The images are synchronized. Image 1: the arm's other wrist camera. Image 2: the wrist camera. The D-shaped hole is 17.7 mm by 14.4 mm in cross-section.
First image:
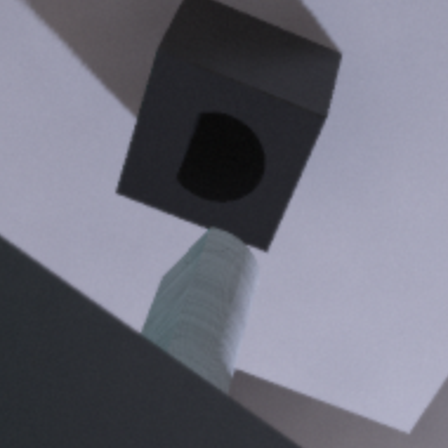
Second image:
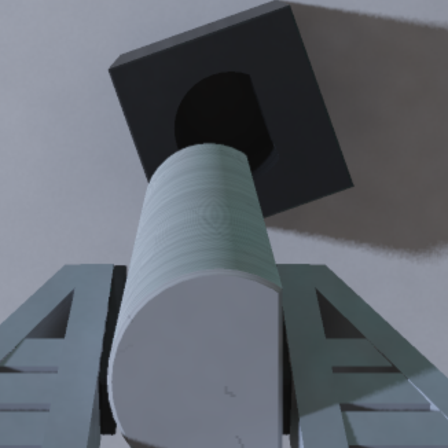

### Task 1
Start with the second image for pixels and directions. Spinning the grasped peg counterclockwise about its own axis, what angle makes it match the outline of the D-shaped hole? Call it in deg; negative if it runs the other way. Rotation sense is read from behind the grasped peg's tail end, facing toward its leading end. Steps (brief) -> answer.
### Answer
Across its leading end, its midline runs from (158, 207) to (259, 207)
Matched to the D-shaped hole, that would run from (160, 224) to (256, 190)
So it's rolled about 20° clockwise
=> +20
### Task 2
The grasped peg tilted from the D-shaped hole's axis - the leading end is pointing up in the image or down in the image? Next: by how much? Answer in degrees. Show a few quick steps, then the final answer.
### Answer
Leading end at (208, 207)
30 mm back along its center line: (214, 298)
If it were straight, that would be at (213, 298)
The difference has a component of 0.1 px up in the image
At about 11.5 px/mm, that's 0.1 / 11.5 = 0.0 mm
Its tail end leans asin(0.0 / 30) = 0° that way
=> 0°
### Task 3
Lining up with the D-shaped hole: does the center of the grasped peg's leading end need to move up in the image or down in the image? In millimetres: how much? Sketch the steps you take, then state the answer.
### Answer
Leading end at (208, 207), D-shaped hole at (231, 128)
Gap along the axis ≈ 32.9 mm
Pushed straight in, it lands at (205, 152)
Its miss has a component of 23.9 px down in the image
Scale that way ≈ 6.42 px/mm
Offset = 23.9 / 6.42 = 3.7 mm
=> Up, 3.7 mm
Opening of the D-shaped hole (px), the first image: (215, 158)
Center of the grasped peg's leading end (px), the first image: (209, 268)
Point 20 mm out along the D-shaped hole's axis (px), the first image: (192, 221)
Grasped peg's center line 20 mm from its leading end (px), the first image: (181, 352)
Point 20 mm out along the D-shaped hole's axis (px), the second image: (236, 154)
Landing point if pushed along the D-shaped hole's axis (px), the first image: (246, 158)
